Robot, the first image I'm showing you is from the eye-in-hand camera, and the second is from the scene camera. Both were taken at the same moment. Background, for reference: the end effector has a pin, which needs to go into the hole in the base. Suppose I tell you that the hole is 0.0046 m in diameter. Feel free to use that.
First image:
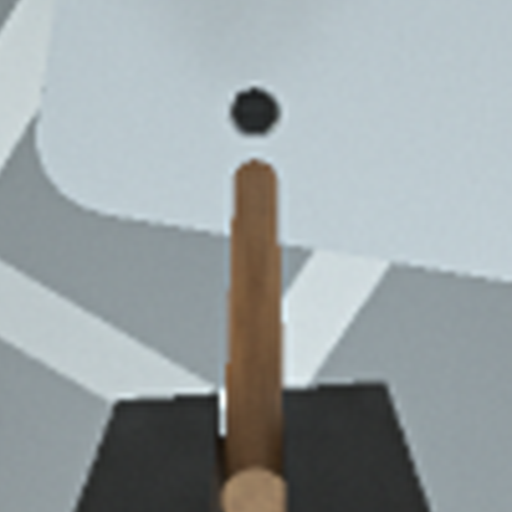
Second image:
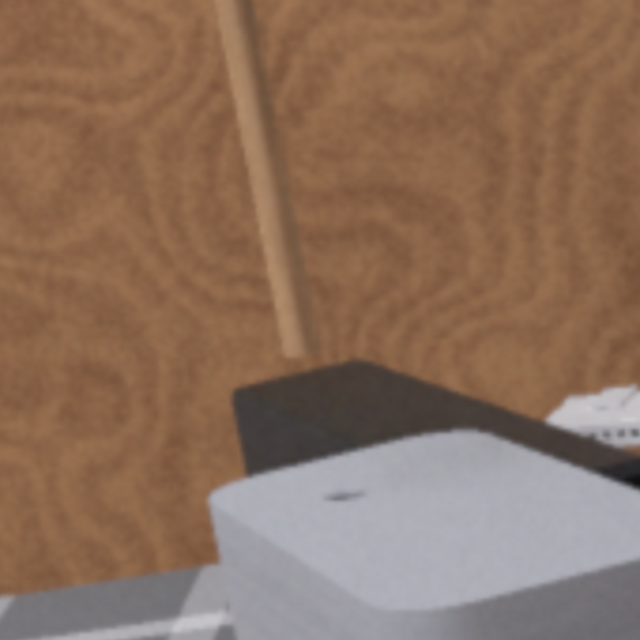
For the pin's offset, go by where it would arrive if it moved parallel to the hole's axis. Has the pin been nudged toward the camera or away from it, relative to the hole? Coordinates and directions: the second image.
Toward it
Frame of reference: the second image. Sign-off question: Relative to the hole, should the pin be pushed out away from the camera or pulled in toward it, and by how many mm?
Out away from the camera, 1.0 mm
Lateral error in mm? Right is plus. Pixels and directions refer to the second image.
-1.8 mm
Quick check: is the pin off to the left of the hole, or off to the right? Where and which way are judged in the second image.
It's off to the left.
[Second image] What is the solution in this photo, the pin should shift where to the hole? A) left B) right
B
